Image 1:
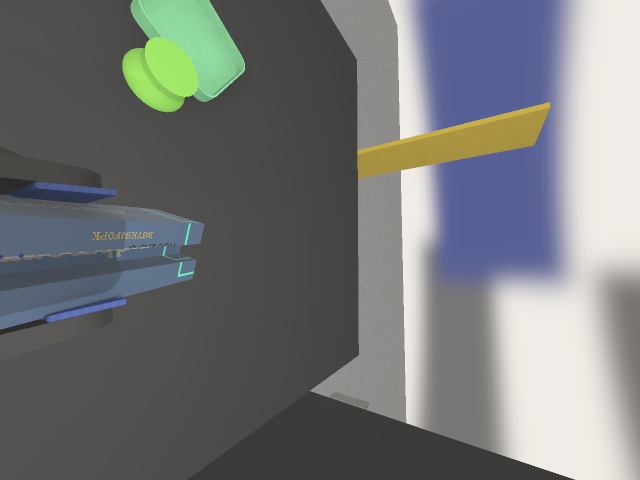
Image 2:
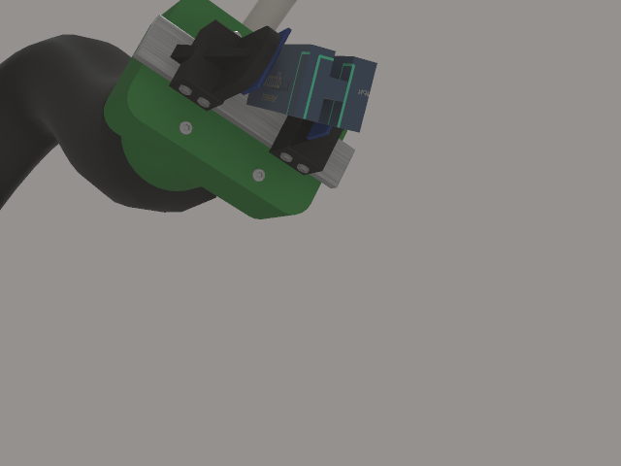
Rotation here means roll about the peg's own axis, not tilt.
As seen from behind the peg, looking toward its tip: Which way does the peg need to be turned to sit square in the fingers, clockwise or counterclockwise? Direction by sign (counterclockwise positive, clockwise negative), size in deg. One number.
19
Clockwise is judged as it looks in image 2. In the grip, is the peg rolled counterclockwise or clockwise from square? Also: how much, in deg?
Counterclockwise, 19 deg
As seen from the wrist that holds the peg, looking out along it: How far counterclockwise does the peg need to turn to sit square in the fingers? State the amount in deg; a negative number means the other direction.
19
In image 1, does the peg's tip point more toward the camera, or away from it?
Away
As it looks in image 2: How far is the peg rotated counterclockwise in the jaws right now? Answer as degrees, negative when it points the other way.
19
